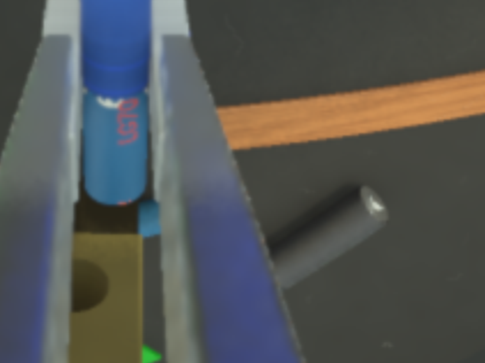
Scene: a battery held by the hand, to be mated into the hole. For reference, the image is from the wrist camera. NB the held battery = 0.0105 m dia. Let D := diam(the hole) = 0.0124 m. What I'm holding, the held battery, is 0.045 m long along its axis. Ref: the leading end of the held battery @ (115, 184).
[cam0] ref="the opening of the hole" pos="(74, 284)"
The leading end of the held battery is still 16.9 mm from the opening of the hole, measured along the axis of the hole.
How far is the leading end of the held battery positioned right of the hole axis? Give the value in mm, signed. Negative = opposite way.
7
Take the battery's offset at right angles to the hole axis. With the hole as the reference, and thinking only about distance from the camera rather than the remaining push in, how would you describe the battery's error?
Further from the camera than the target
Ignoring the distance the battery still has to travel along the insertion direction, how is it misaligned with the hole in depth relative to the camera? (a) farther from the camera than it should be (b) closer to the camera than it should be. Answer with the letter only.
a
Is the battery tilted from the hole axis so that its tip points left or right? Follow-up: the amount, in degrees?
0°
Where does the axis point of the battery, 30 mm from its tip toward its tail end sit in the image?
(115, 49)
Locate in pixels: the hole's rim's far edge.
(74, 258)
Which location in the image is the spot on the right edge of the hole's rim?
(109, 284)
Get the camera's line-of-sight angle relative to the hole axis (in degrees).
36°
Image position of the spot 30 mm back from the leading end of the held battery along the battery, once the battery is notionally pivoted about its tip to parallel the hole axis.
(115, 49)
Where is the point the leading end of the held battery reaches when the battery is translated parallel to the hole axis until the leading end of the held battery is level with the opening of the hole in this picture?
(114, 243)
